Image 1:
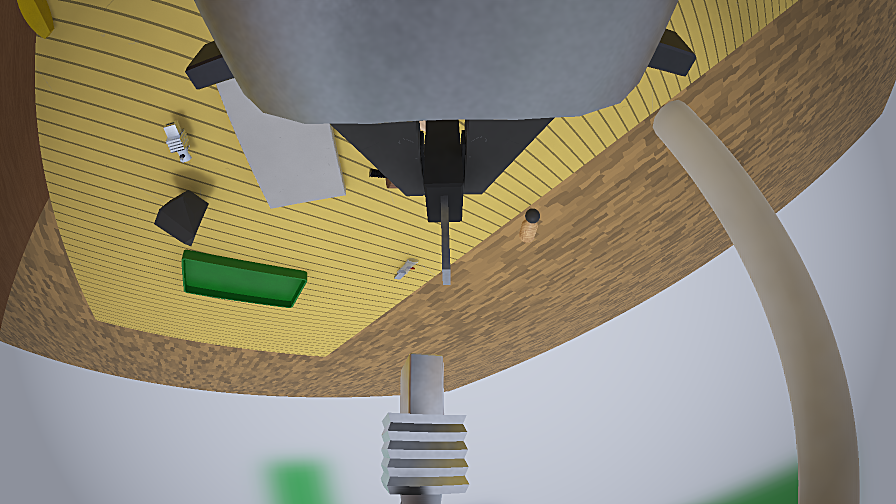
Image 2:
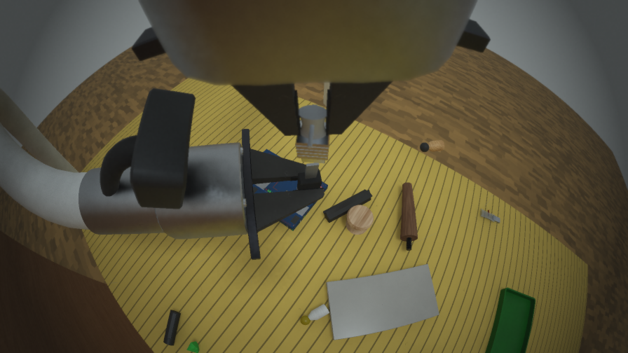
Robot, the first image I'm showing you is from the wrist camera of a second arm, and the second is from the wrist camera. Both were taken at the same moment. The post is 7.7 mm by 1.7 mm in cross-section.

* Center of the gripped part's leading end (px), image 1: (420, 362)
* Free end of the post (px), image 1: (446, 277)
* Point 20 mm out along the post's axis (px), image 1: (449, 373)
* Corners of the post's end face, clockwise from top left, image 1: (442, 269), (450, 269), (450, 285), (442, 285)
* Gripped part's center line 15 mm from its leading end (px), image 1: (420, 443)
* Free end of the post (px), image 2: (312, 164)
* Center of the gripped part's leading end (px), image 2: (313, 157)
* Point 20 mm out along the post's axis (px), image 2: (316, 146)
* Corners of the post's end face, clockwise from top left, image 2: (306, 163), (318, 162), (319, 164), (306, 166)
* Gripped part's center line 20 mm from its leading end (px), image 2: (313, 136)
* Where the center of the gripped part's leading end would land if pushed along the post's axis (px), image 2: (310, 172)
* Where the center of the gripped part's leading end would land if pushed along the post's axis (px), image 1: (420, 274)
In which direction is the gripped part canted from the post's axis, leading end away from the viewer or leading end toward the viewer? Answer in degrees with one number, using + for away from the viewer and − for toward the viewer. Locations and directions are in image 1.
+6.2
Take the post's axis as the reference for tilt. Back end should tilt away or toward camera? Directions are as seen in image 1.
away
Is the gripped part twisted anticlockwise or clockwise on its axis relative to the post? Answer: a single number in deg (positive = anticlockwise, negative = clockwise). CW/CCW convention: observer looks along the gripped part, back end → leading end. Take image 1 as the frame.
-15.5
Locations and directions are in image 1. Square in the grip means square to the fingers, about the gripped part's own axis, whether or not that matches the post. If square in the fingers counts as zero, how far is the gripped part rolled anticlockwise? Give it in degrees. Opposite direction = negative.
-6.6
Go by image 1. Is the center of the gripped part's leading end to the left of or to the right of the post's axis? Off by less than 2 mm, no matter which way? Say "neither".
Left
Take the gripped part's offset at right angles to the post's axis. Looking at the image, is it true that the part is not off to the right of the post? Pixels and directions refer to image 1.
Yes
